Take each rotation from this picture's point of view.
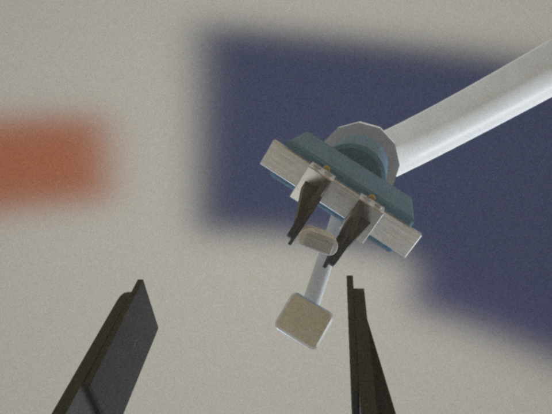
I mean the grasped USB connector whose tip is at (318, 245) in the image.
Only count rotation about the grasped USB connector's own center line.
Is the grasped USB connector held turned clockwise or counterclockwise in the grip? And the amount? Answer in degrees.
13° counterclockwise
